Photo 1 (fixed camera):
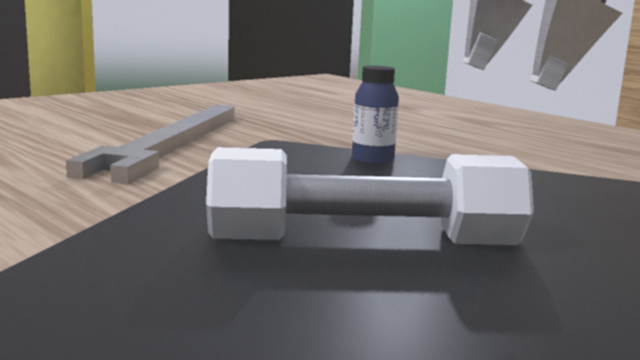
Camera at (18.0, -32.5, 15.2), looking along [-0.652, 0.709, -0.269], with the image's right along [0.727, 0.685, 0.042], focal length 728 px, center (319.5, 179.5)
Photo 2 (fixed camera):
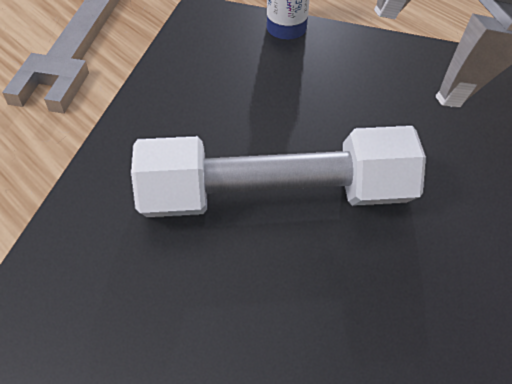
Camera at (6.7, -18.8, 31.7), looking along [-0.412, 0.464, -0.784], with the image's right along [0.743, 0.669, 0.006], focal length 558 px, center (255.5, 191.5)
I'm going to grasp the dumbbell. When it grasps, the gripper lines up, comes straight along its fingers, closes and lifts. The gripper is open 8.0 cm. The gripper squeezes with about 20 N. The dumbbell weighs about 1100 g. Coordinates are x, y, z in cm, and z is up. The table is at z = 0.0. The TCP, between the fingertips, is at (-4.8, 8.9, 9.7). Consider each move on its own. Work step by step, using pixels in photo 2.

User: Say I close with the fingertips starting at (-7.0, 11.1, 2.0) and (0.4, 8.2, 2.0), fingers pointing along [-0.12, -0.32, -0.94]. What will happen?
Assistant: Open fingertips: (380, 110) and (447, 183)
Their height above the table: 2.0 cm
Way in: clear.
The fingers overlap it by 0.2 cm from their tips.
They meet a corner or a slope.
That's too steep for friction to hold.
Answer: It slips out as the fingers close.

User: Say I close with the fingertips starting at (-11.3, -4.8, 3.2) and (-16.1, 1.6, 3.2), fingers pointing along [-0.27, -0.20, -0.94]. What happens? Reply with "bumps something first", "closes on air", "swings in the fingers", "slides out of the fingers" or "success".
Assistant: Open fingertips: (190, 192) and (208, 107)
Their height above the table: 3.2 cm
Way in: a finger hits the dumbbell at (199, 188).
Answer: bumps something first
